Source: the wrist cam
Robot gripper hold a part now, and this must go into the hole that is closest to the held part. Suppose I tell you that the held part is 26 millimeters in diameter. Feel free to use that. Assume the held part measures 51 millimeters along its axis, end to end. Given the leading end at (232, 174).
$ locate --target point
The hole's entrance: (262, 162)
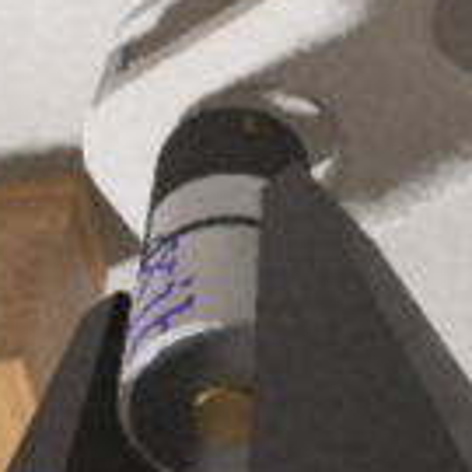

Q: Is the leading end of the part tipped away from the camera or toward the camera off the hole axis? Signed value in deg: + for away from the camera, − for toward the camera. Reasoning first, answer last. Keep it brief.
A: If it were straight, the part would be seen about 32° from end-on
It's seen about 32° from end-on
Its rear end leans 32 - 32 = 0°
Answer: 0
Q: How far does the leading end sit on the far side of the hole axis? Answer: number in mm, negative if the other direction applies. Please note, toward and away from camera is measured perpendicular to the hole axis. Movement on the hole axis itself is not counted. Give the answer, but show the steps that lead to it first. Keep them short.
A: Leading end at (232, 174), hole at (262, 162)
Gap along the axis ≈ 5.0 mm
Pushed straight in, it lands at (232, 158)
Its miss has a component of 4.5 px toward the camera
Scale that way ≈ 5.05 px/mm
Offset = 4.5 / 5.05 = 0.9 mm
Answer: -0.9
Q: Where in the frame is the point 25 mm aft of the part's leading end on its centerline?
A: (232, 270)
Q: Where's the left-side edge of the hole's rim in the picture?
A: (186, 164)
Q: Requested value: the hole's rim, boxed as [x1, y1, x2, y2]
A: [186, 94, 338, 226]
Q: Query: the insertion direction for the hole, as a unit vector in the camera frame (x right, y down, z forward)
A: [0.01, -0.37, 0.93]
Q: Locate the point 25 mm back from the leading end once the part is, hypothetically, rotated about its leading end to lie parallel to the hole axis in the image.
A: (232, 270)
